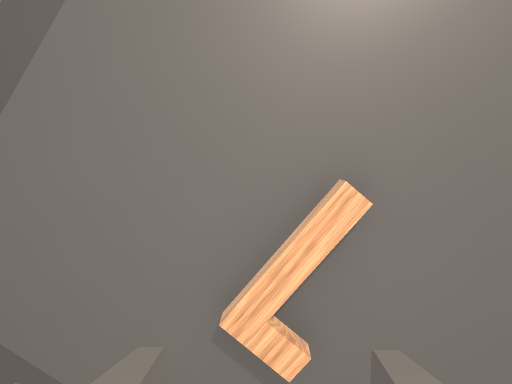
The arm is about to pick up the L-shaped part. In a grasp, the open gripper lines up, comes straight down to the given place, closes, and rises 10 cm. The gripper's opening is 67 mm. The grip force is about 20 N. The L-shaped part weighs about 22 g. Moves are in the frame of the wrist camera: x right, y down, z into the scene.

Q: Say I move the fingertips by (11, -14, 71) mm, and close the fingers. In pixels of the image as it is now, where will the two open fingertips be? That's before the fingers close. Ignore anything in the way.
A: (221, 274) and (346, 275)

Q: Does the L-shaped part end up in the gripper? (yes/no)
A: yes

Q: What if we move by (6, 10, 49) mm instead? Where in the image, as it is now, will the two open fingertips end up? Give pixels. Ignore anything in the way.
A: (205, 336) and (347, 337)

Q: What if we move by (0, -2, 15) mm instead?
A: (176, 341) and (356, 343)
